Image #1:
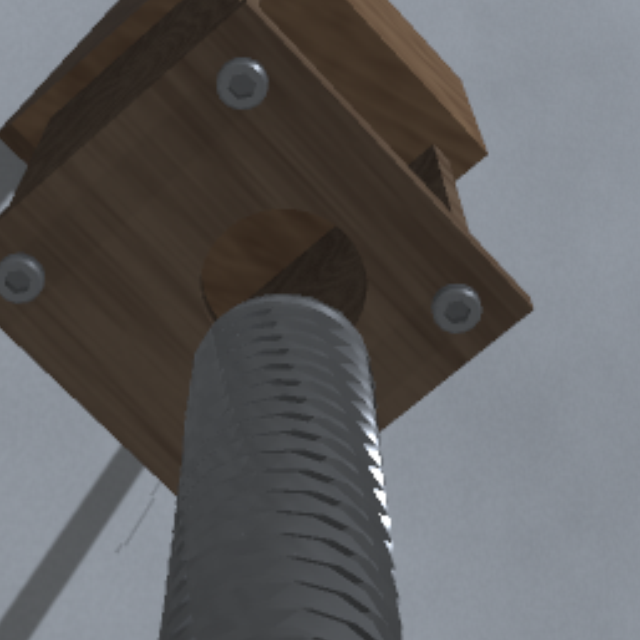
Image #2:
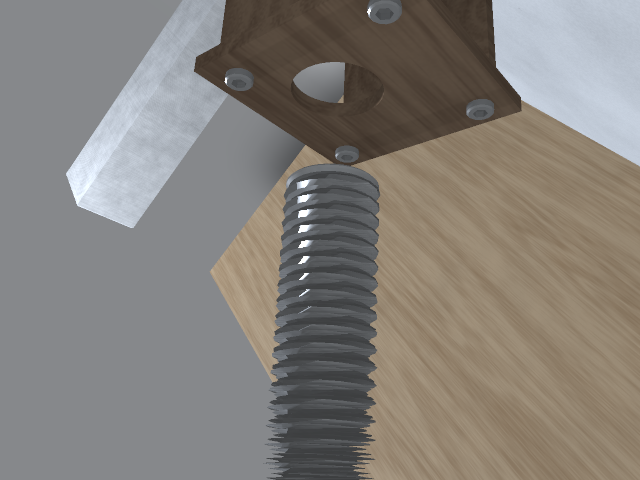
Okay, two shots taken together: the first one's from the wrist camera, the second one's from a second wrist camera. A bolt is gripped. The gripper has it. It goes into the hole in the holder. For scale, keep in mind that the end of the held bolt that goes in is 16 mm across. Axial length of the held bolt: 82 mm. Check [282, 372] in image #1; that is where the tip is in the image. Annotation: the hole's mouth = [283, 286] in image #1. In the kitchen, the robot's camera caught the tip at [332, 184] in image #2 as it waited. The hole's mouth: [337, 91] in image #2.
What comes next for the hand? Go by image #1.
It's lined up and straight, so slide it straight in.
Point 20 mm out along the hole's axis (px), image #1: [282, 382]
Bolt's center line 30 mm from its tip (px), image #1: [280, 576]
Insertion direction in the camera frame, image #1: [0.00, -0.29, 0.96]
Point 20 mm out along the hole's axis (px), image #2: [332, 194]
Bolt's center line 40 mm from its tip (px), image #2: [320, 436]
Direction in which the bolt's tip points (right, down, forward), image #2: [0.05, -0.93, 0.36]
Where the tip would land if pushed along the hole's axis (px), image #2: [337, 91]
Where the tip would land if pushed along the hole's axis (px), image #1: [283, 286]
